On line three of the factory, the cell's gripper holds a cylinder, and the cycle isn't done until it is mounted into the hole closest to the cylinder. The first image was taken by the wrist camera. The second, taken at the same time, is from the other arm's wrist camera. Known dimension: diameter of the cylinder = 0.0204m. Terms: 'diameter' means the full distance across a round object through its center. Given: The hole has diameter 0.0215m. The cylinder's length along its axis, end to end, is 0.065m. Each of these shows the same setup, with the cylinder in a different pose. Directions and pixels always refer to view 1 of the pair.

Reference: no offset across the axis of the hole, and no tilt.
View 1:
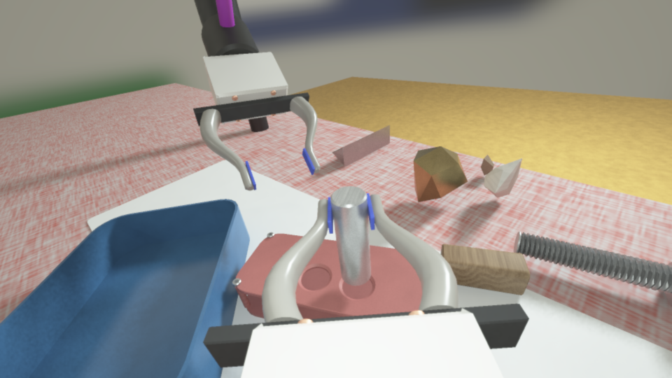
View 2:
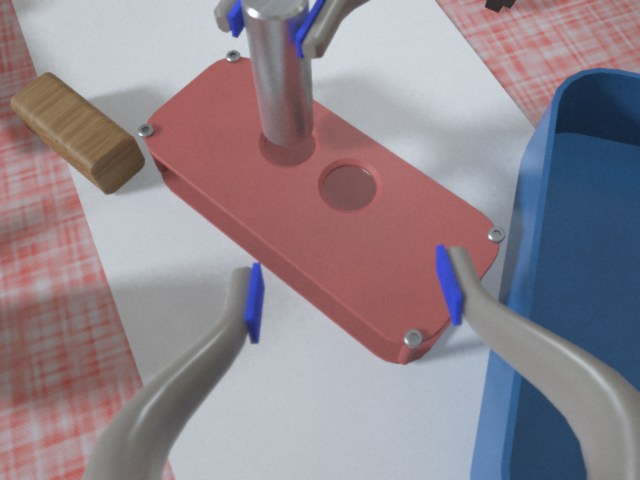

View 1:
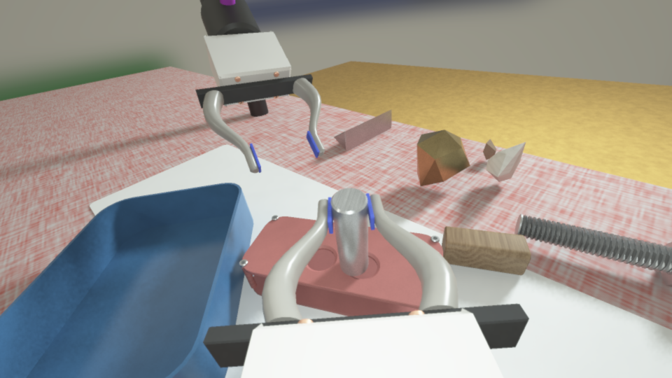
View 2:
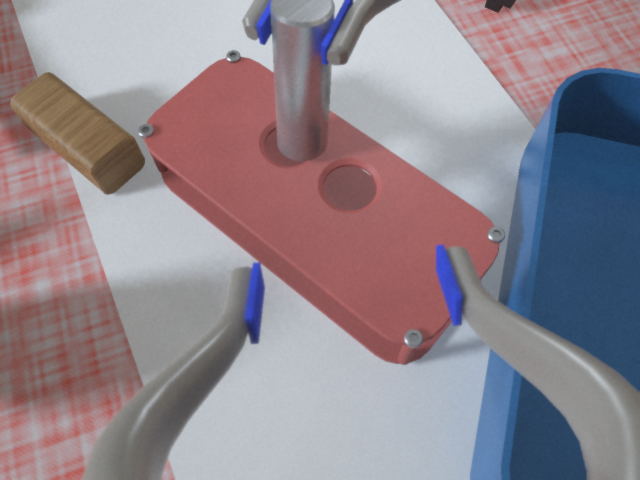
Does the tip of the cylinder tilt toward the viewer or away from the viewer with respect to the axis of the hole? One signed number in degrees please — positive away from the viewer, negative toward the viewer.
7
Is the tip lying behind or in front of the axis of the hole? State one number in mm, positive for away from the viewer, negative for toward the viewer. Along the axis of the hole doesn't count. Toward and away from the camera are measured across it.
-0.3
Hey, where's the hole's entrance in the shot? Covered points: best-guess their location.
(362, 264)
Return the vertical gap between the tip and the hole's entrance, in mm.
1.9

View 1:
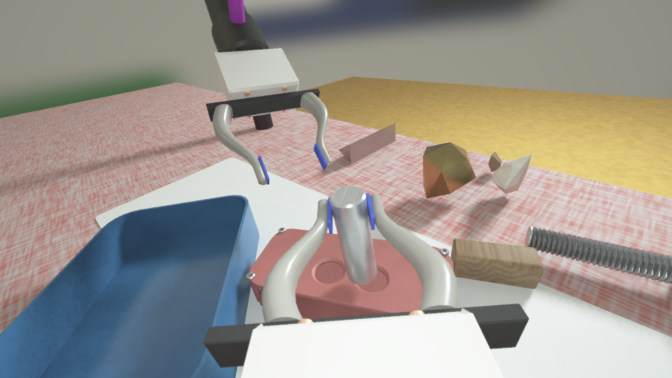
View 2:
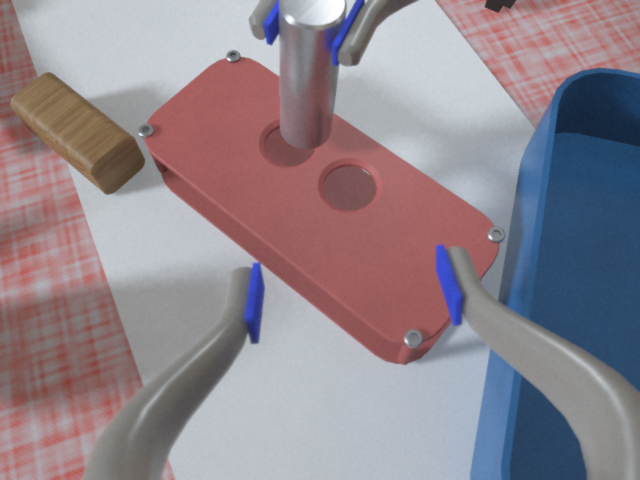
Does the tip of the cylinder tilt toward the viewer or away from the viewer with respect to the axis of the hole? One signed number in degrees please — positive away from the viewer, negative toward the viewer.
0
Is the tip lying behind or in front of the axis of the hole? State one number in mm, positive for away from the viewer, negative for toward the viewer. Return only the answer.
-3.1
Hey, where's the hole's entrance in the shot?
(371, 277)
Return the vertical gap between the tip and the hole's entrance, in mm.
8.8

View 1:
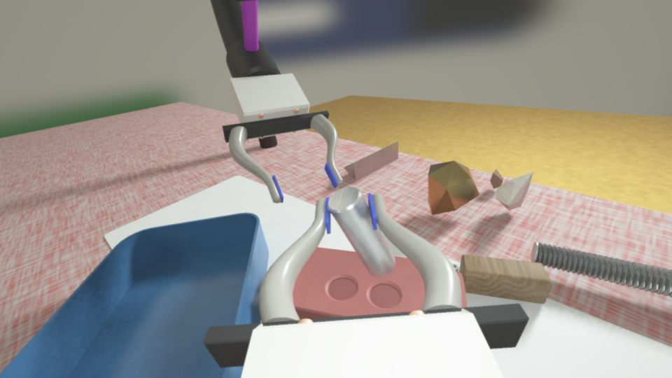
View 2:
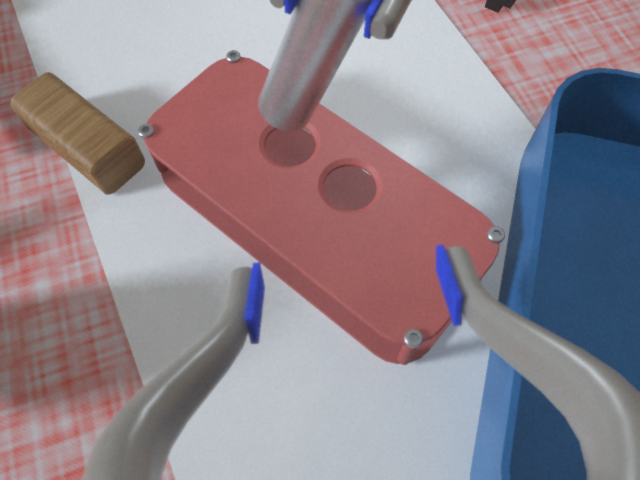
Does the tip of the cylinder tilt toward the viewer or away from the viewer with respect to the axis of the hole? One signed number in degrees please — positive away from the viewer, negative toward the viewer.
10
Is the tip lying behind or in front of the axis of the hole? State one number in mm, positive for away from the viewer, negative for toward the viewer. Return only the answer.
3.0
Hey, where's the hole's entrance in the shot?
(384, 293)
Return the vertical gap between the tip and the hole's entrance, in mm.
25.4
